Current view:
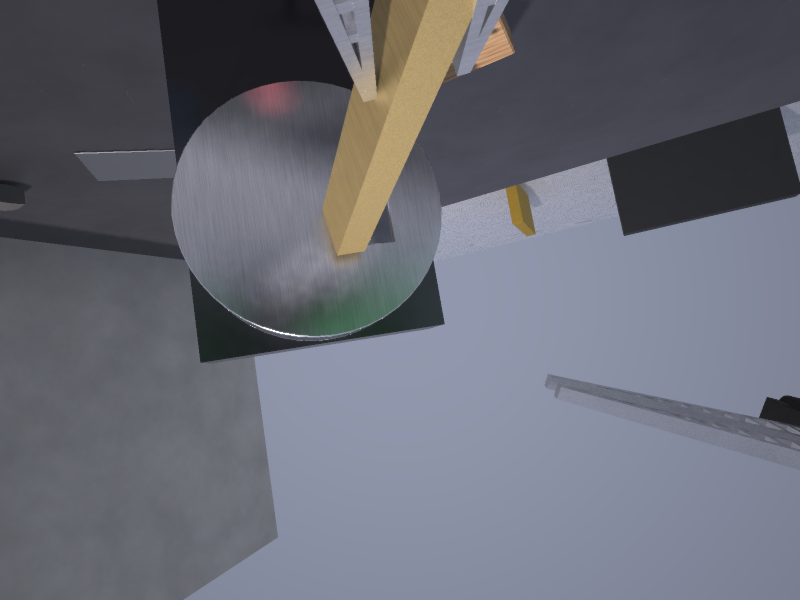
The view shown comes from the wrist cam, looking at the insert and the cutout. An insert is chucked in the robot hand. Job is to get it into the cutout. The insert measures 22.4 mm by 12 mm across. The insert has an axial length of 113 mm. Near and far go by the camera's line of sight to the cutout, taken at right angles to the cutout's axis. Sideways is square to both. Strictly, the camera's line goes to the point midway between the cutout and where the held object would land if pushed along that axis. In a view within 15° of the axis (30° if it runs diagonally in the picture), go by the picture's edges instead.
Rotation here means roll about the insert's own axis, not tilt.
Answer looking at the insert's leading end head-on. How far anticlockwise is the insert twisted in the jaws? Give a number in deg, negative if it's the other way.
-3.8
